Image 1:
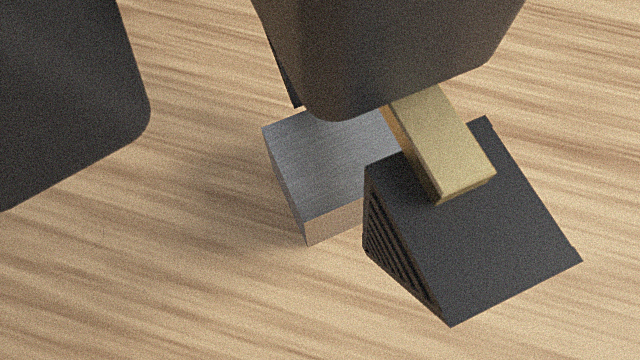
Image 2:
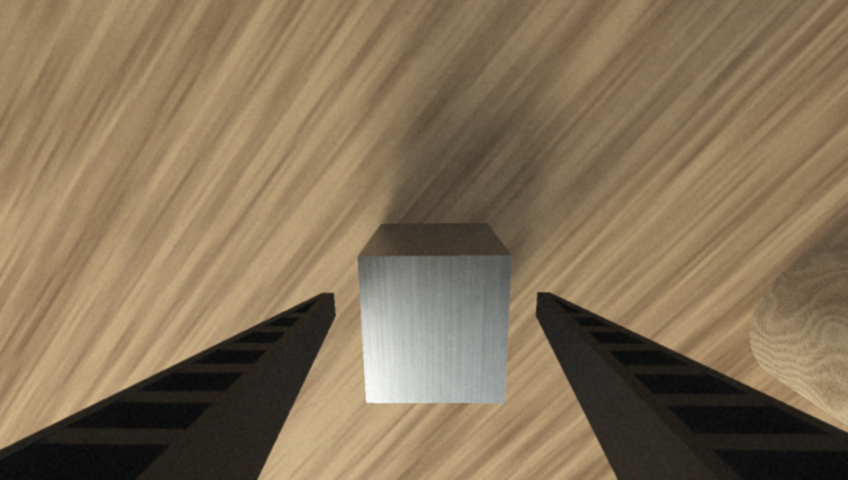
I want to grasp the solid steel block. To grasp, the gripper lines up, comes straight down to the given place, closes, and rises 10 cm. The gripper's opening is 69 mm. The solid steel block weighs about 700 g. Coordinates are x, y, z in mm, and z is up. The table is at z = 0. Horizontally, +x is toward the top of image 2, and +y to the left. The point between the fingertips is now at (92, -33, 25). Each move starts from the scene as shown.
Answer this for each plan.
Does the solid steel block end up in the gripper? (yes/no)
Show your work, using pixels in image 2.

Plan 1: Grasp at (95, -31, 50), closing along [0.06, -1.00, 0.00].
Open fingertips: (305, 337) and (555, 326)
Their height above the table: 50 mm
Way in: clear.
Between the pads: nothing. They close 5 mm short of it.
Answer: no

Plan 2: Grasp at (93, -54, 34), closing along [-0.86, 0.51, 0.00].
Open fingertips: (445, 394) and (565, 222)
Their height above the table: 34 mm
Way in: clear.
The fingers overlap it by 12 mm from their tips.
They meet a corner or a slope.
That's too steep for friction to hold.
Answer: no

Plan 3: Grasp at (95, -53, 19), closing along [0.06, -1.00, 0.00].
Open fingertips: (394, 296) and (589, 287)
Their height above the table: 19 mm
Way in: a finger hits the solid steel block at (383, 316).
Answer: no

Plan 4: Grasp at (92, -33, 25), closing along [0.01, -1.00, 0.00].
Open fingertips: (335, 304) and (536, 304)
Their height above the table: 25 mm
Way in: clear.
The fingers overlap it by 20 mm from their tips.
Width at the pads: 41 mm
Once gripped, the pads press on it head-on.
Weight: about 700 g
Center of mass: (434, 301), 1 mm horizontally from the middle of where it's gripped
The pads can hold that.
Answer: yes

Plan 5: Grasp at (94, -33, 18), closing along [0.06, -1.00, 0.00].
Open fingertips: (341, 296) and (532, 287)
Their height above the table: 18 mm
Way in: clear.
The fingers overlap it by 27 mm from their tips.
Width at the pads: 42 mm
Once gripped, the pads press on it head-on.
Weight: about 700 g
Center of mass: (434, 301), 2 mm horizontally from the middle of where it's gripped
The pads can hold that.
Answer: yes

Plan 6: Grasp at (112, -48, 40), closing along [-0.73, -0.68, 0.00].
Open fingertips: (407, 173) and (562, 342)
Their height above the table: 40 mm
Way in: clear.
The fingers overlap it by 6 mm from their tips.
They meet a corner or a slope.
That's too steep for friction to hold.
Answer: no
